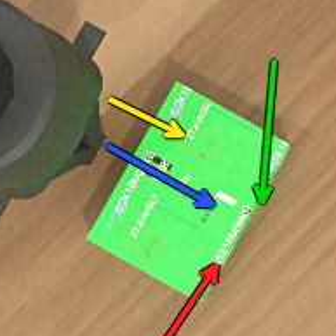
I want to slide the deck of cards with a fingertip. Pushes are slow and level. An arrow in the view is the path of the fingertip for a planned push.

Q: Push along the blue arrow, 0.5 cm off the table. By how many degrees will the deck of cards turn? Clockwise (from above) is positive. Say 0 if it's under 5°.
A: 0
